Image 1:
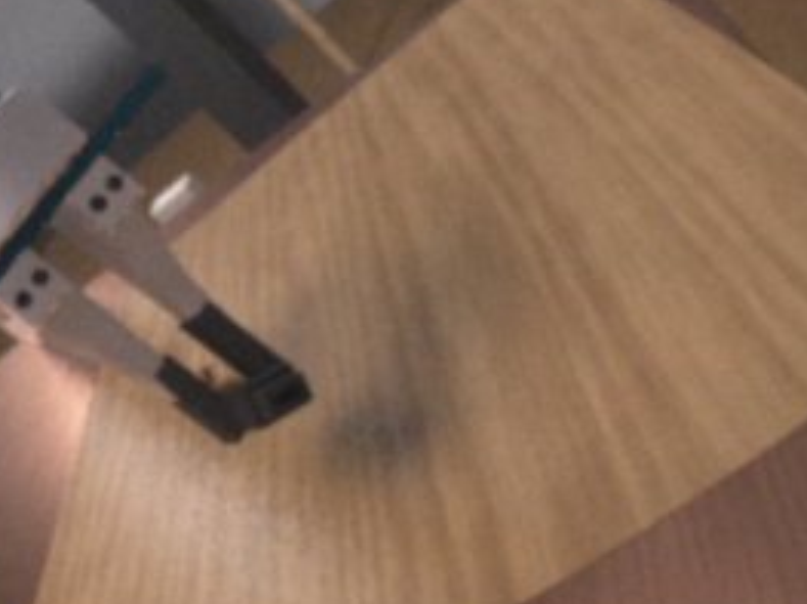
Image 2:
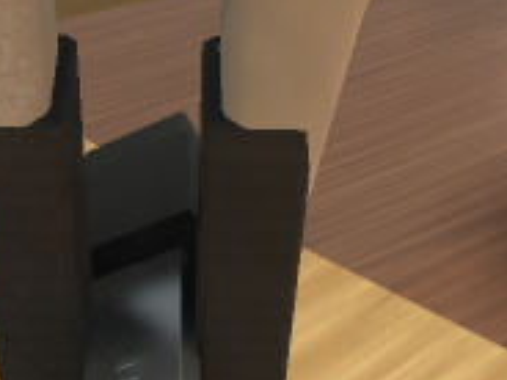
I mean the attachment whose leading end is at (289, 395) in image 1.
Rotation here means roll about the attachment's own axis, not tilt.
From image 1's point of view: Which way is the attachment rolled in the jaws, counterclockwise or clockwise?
clockwise
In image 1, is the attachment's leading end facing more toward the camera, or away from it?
toward
